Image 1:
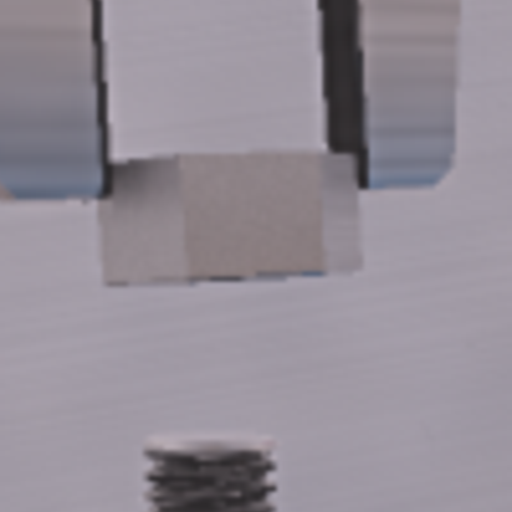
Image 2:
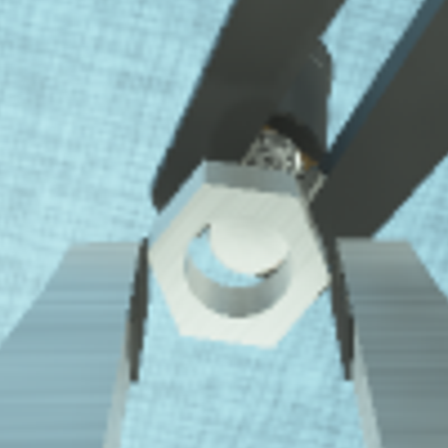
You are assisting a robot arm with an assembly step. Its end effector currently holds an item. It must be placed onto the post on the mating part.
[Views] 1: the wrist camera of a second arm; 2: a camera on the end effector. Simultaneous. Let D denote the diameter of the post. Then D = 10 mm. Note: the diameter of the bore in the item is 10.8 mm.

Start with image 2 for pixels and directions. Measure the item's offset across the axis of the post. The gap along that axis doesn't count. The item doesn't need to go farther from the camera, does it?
Yes, it does.
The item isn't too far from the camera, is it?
No, it isn't.
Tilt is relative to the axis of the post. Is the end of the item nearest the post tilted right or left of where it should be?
left
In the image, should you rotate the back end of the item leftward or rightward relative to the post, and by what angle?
Leftward, 5°
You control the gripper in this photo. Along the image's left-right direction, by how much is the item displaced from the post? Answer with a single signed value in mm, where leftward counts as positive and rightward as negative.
+1.2 mm
